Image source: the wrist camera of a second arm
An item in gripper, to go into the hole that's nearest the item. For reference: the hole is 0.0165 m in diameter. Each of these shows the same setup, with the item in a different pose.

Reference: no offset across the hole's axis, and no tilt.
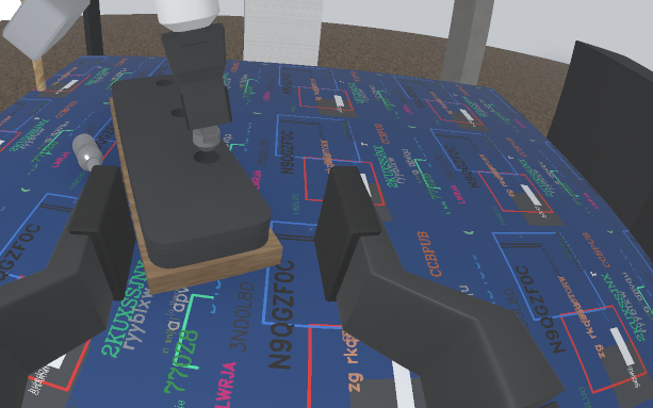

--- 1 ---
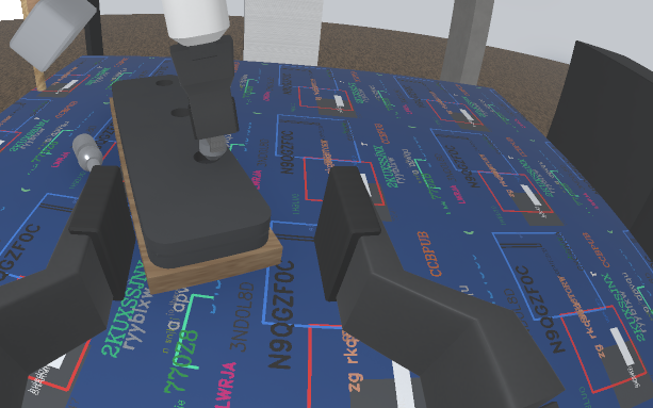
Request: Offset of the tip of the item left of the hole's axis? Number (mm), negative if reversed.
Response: -4

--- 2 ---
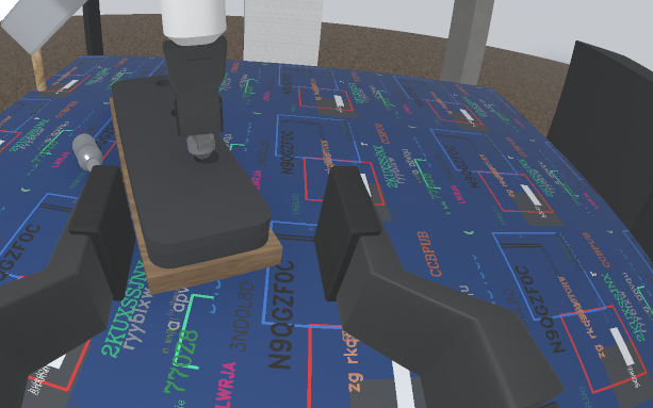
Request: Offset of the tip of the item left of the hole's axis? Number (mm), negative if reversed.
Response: 2

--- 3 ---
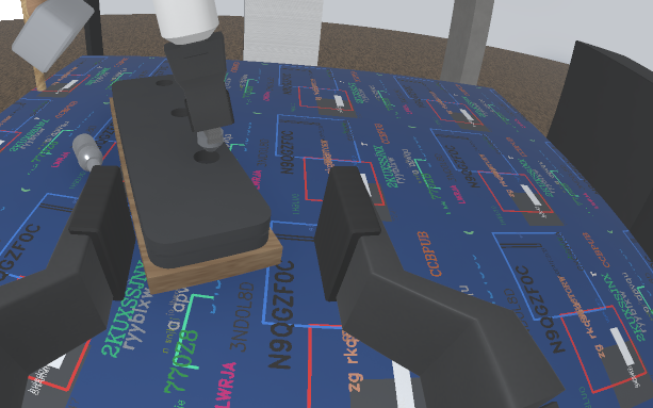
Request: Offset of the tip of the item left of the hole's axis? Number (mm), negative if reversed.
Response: -3

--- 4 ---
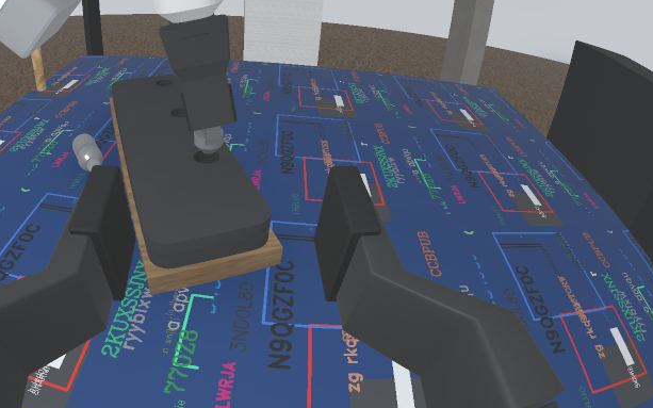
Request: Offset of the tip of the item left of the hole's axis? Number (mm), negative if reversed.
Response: -1

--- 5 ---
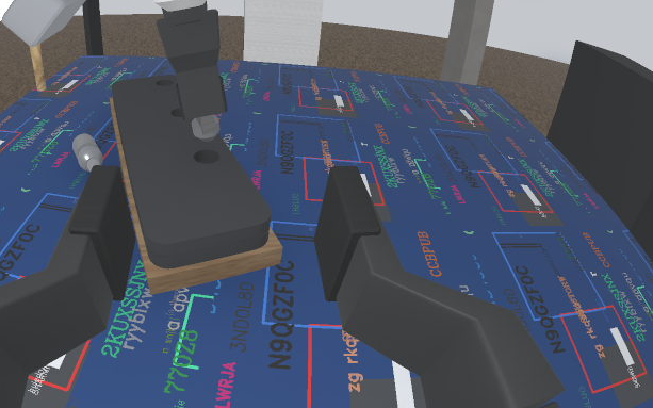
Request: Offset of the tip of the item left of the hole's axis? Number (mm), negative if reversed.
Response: -1

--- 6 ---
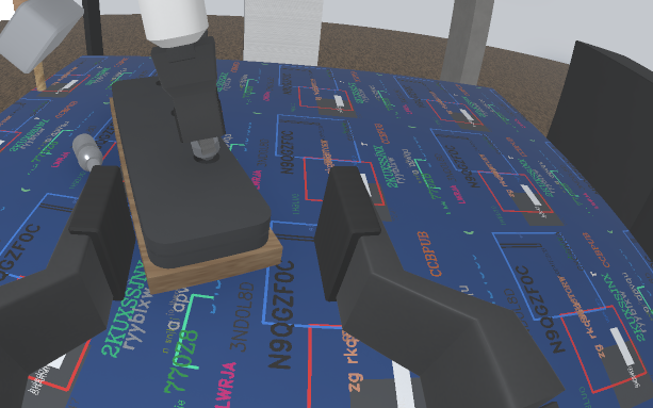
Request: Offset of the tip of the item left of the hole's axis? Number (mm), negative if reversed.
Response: -1

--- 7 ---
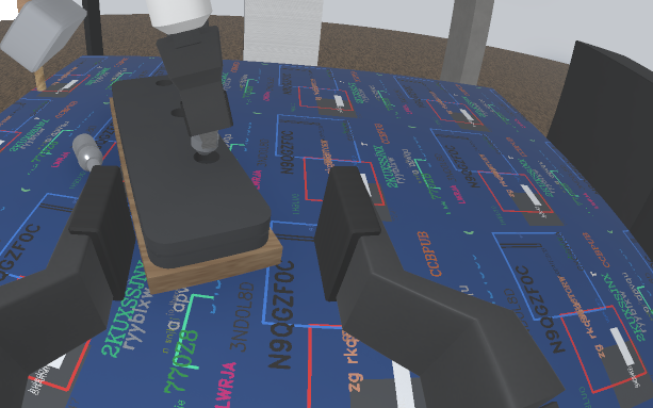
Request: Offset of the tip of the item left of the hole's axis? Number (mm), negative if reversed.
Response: 2
